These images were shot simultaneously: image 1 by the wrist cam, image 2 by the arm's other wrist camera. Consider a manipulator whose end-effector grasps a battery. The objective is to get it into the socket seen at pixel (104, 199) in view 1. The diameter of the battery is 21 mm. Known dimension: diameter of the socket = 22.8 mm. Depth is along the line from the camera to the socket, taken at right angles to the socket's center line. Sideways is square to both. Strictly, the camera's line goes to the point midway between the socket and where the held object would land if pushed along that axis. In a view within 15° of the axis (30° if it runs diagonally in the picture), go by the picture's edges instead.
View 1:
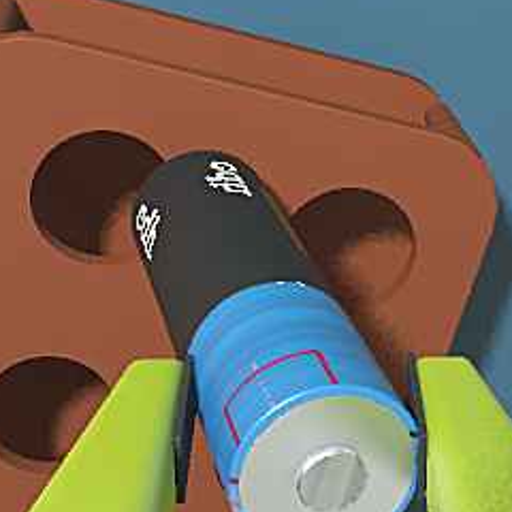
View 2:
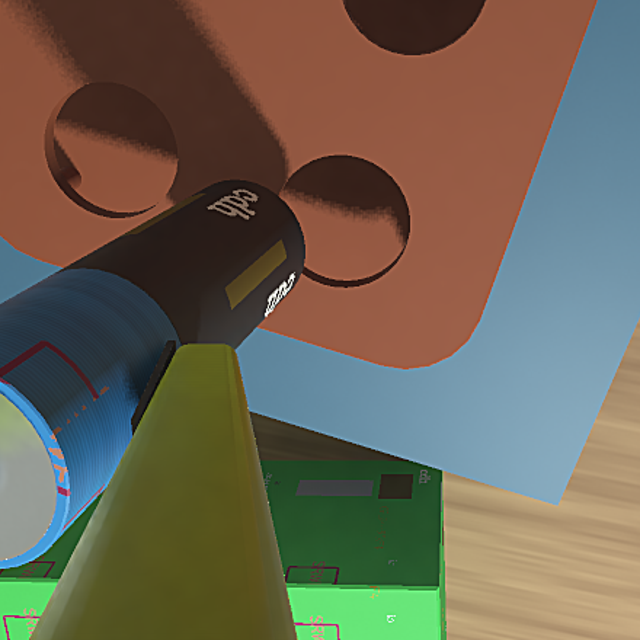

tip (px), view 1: (200, 215)
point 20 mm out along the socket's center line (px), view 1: (101, 252)
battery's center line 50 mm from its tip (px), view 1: (281, 380)
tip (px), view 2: (242, 244)
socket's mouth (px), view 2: (341, 222)
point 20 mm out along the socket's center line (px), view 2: (325, 259)
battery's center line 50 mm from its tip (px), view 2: (77, 374)
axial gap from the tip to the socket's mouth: 10.5 mm
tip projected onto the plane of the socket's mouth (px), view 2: (255, 226)
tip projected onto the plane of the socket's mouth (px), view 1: (197, 189)
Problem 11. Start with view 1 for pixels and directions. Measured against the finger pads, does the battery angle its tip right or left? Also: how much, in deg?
left, 15°
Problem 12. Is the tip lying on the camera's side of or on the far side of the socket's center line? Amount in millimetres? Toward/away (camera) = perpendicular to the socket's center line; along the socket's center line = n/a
camera's side, 1.1 mm
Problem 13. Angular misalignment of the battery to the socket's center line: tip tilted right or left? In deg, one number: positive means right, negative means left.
-8
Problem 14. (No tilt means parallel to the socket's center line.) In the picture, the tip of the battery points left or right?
left
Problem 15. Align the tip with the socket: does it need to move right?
no
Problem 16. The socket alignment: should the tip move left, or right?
left
